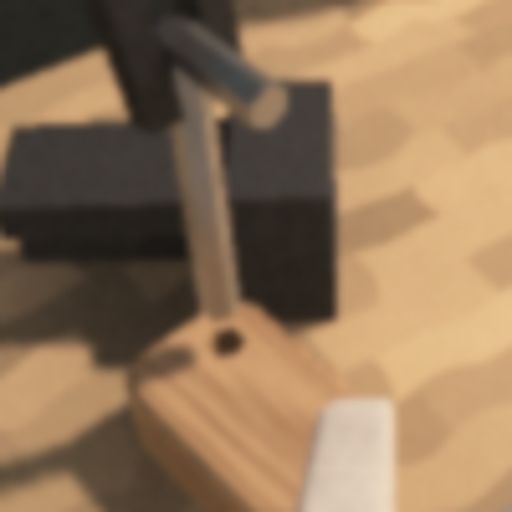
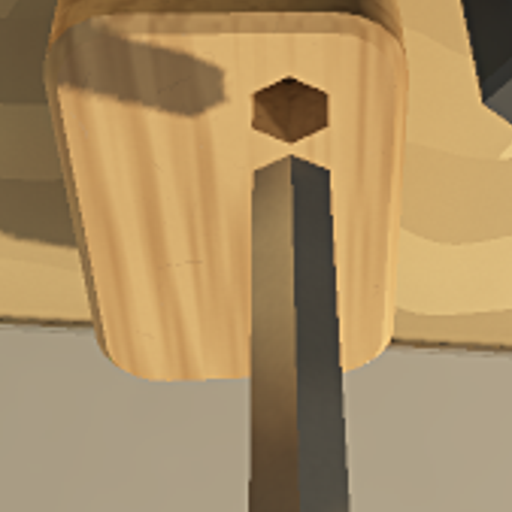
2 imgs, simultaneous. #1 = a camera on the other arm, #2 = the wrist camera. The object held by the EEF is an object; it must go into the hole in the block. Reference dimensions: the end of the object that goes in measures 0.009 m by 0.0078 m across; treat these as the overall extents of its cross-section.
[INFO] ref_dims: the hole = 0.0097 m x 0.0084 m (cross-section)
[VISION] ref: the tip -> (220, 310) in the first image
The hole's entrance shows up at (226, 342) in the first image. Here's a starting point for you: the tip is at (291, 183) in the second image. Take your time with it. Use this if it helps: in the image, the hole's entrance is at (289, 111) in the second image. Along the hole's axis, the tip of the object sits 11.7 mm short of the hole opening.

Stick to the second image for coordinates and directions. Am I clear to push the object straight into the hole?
Yes. It's lined up and straight, so guide it straight in.
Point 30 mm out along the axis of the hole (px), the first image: (212, 254)
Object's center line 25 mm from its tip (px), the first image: (209, 233)
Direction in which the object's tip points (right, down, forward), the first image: [-0.04, 0.69, 0.72]
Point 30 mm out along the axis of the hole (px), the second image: (294, 318)
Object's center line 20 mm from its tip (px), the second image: (295, 332)
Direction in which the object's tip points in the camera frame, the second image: [-0.10, -0.68, 0.73]
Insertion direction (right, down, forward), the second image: [-0.10, -0.68, 0.73]
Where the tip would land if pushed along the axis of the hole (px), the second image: (289, 111)
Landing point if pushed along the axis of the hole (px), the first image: (226, 342)
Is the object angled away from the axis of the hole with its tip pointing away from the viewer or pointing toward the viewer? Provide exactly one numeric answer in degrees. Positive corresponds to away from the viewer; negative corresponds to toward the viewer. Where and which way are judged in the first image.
0
